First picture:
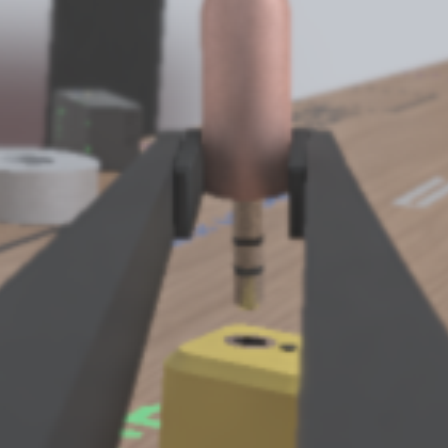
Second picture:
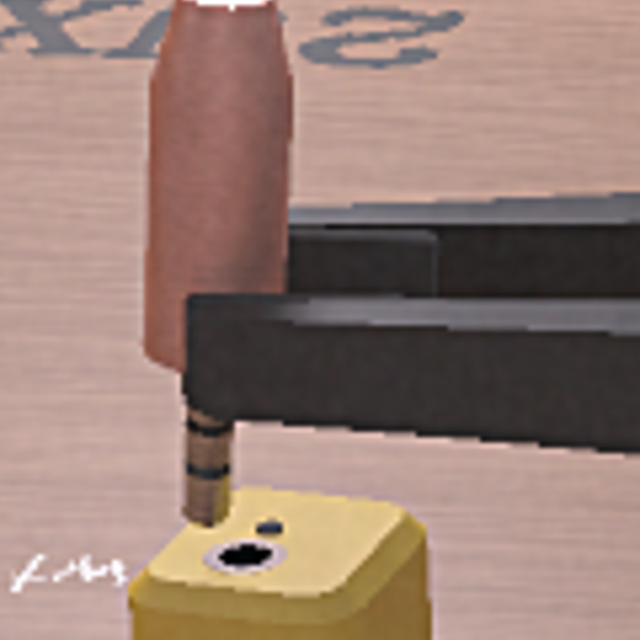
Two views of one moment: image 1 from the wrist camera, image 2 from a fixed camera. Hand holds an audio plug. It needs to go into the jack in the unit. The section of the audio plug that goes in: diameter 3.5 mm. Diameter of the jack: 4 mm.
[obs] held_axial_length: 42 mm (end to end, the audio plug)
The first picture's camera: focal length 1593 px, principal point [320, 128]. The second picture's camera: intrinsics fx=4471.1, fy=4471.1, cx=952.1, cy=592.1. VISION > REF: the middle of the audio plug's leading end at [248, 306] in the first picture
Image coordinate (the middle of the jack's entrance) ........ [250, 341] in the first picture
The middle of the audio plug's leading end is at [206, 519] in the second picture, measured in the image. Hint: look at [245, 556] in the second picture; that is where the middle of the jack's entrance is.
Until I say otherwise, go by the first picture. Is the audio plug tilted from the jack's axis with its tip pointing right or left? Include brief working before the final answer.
Tip at [248, 306]
30 mm back along its center line: [245, 50]
If it were straight, that would be at [265, 48]
The difference has a component of 19.6 px left
At about 8.9 px/mm, that's 19.6 / 8.9 = 2.2 mm
Its back end leans asin(2.2 / 30) = 4° that way, so its tip points right
Final answer: right

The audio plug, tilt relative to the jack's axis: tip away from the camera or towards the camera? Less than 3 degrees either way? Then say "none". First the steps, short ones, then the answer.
If it were straight, the audio plug would be seen about 76° from end-on
It's seen about 71° from end-on
Its back end leans 76 - 71 = 5° towards the camera, so its tip points away from the camera
Final answer: away

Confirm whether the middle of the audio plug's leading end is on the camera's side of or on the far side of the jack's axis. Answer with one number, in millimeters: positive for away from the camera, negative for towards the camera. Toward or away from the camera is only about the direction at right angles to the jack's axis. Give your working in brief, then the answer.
The first picture: tip at [248, 306], jack at [250, 341]
The second picture: tip at [206, 519], jack at [245, 556]
Let g be the gap along the axis, d the offset away from the first picture's camera, and s the offset to the right in the first picture
s ≈ -0.5 mm
In the first picture it looks 4.0 mm out along the axis: 0.97 g + 0.26 d = 4.0
In the second picture it looks -2.7 mm across the axis (right is positive): -1.0 d - 0.04 s = -2.7
Solving: g = 3.4 mm, d = 2.7 mm
Final answer: 2.7
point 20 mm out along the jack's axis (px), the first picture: [261, 169]
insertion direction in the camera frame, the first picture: [-0.07, 0.99, 0.13]
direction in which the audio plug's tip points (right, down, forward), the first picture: [0.00, 0.97, 0.22]
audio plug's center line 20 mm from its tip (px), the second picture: [215, 272]
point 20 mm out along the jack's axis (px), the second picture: [227, 305]
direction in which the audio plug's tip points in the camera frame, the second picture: [-0.11, 0.88, 0.46]
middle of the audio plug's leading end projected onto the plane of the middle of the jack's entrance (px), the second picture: [209, 562]
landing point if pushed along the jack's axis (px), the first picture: [246, 335]

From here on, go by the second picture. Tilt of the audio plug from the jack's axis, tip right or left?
left

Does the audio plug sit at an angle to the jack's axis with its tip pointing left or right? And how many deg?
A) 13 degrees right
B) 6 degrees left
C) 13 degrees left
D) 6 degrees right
B
